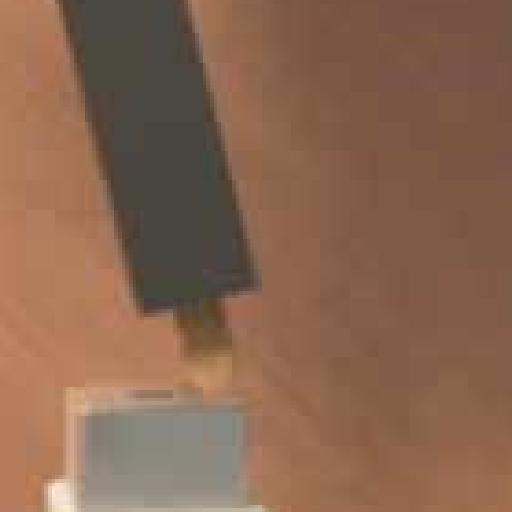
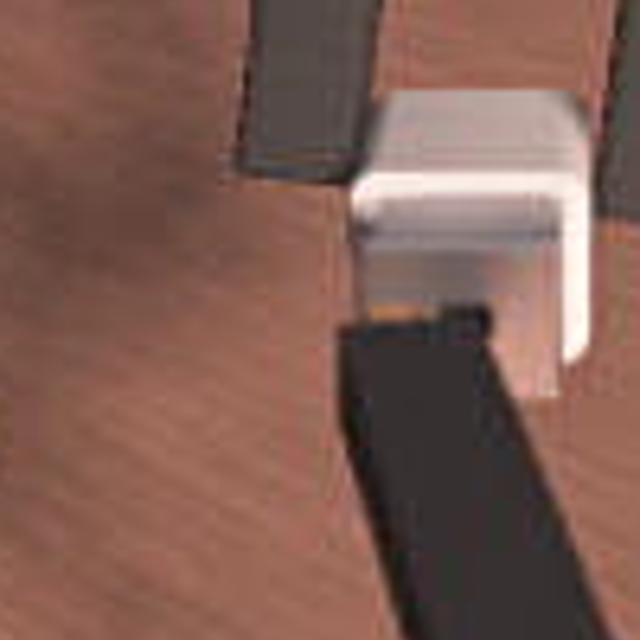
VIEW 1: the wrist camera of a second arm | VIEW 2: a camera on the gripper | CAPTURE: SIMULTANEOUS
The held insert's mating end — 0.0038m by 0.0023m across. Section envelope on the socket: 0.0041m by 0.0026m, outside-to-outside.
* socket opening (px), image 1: (153, 394)
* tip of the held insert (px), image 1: (218, 390)
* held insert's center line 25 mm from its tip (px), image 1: (138, 73)
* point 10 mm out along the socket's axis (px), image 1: (155, 264)
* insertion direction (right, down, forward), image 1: [-0.01, 0.97, 0.26]
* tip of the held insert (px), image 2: (386, 310)
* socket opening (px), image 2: (463, 323)
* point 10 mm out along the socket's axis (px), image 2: (454, 395)
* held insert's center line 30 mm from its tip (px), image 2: (482, 579)
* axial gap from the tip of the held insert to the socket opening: 0.4 mm
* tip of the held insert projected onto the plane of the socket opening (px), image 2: (387, 307)
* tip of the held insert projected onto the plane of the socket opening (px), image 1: (218, 396)

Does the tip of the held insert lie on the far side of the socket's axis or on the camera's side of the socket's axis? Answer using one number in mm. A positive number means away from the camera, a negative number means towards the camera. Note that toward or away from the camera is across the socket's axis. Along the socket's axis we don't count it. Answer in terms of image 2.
-0.3

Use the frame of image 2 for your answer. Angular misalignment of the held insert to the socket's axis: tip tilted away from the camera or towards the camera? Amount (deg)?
towards, 1.5°

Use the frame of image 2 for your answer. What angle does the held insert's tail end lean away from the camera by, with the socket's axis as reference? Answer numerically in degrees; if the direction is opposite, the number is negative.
+1.5

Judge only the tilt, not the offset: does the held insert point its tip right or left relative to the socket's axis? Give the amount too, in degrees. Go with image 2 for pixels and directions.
left, 14.6°

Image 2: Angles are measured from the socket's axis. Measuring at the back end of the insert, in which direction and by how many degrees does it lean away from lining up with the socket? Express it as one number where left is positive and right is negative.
-14.6°

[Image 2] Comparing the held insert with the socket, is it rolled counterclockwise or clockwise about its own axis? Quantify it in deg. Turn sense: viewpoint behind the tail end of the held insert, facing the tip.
Can't tell exactly from this view: somewhere between 24.0° clockwise and 5.0° counterclockwise. I'd look again from closer, or from another side.
